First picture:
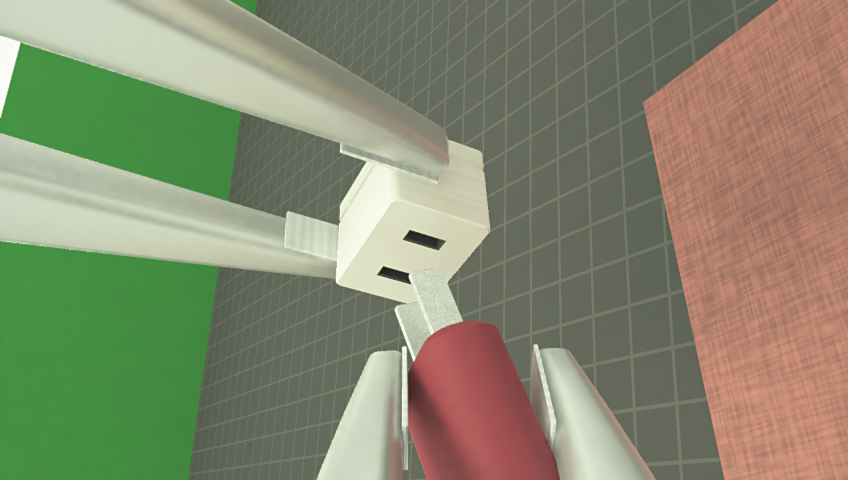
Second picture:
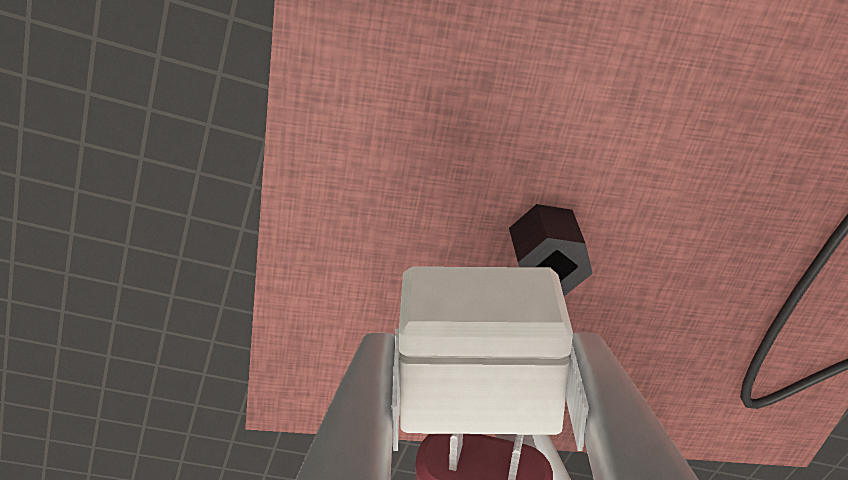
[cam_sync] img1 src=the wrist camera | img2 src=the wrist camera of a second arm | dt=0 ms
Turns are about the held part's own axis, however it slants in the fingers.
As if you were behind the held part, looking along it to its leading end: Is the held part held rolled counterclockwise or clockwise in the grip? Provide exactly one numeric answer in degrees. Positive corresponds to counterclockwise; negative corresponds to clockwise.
-14
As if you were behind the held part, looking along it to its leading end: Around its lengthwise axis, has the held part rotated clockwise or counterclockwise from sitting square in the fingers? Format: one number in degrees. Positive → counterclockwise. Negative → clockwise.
-14
